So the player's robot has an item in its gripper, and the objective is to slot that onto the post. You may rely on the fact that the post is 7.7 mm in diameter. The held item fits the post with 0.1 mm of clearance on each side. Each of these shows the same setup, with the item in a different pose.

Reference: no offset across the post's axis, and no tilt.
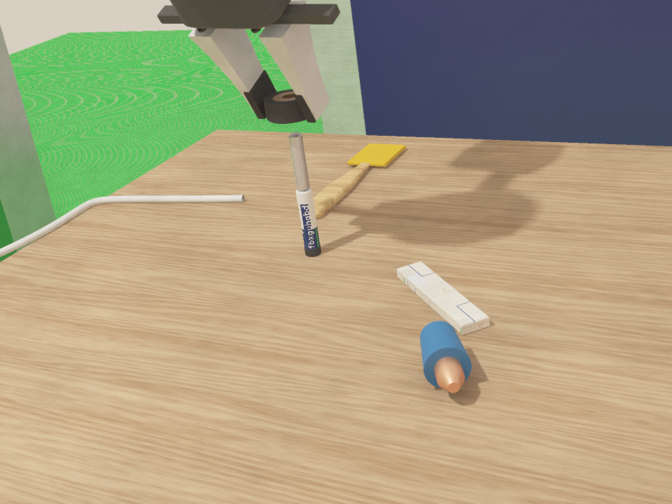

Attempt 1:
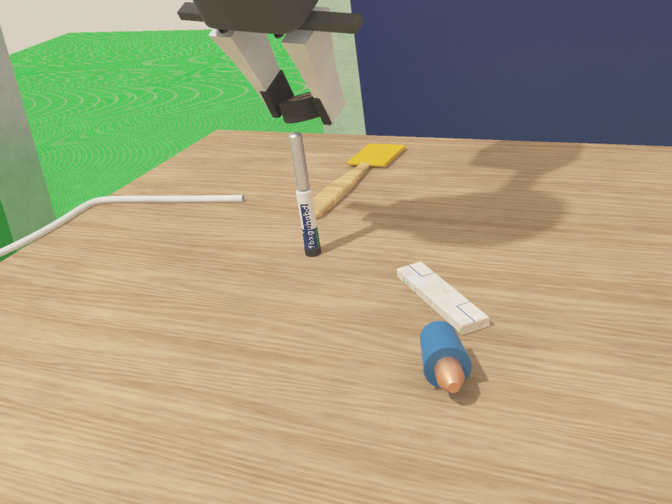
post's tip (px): (294, 133)
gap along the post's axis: 7.9 mm

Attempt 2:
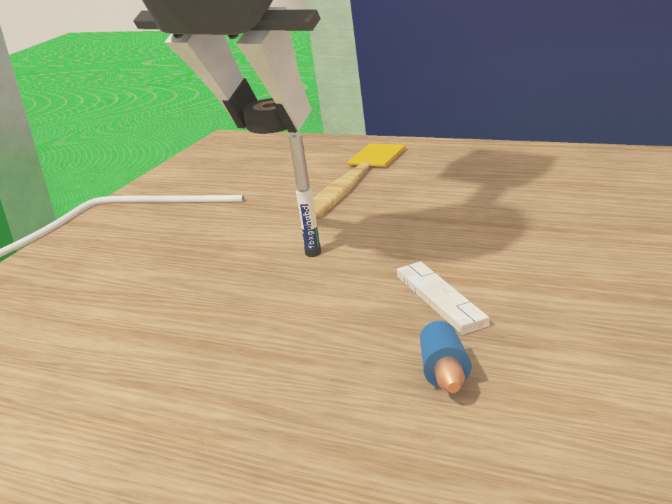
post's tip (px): (294, 133)
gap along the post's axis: 11.4 mm

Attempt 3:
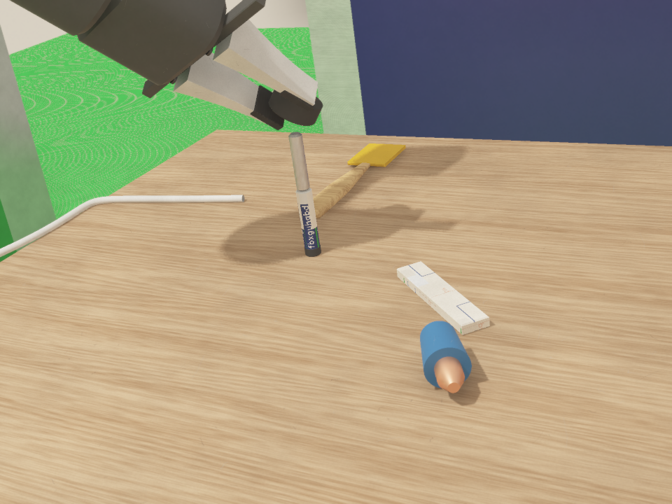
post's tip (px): (294, 133)
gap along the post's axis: 9.4 mm
